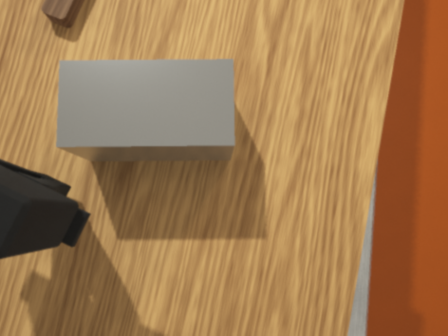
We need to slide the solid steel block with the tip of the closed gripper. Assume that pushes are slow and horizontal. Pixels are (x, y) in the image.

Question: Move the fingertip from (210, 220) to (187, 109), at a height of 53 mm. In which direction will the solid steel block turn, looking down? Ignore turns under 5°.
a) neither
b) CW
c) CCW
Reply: c

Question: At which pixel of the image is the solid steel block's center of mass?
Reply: (154, 115)
